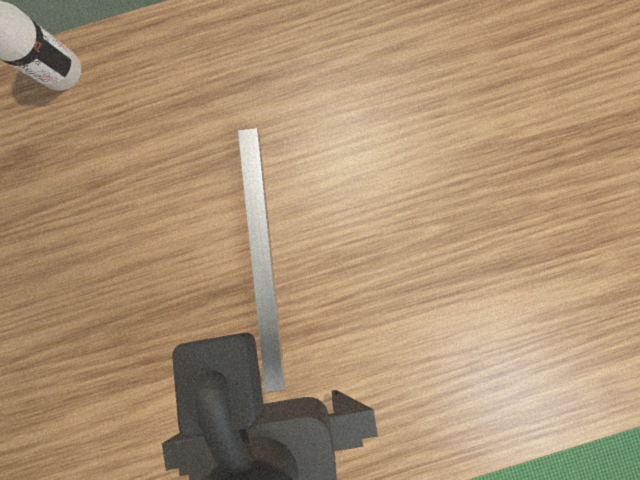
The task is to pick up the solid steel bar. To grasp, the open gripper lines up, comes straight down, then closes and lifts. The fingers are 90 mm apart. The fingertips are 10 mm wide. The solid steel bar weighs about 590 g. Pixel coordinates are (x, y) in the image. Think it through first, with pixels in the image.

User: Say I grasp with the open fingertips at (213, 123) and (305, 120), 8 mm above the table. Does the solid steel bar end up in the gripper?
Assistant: Way in: clear.
Between the pads: nothing. They close 4 mm to the side of it.
Answer: No
